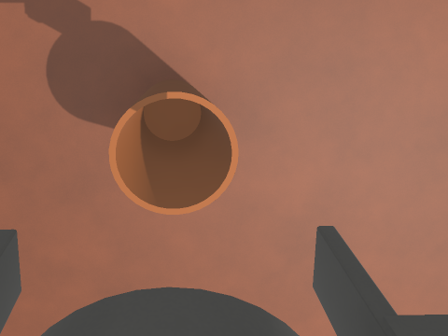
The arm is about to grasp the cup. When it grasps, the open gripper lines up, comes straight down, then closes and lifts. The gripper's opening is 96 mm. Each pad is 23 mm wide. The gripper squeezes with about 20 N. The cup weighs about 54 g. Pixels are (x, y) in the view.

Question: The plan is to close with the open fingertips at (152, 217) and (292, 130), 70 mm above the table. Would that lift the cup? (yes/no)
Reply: no
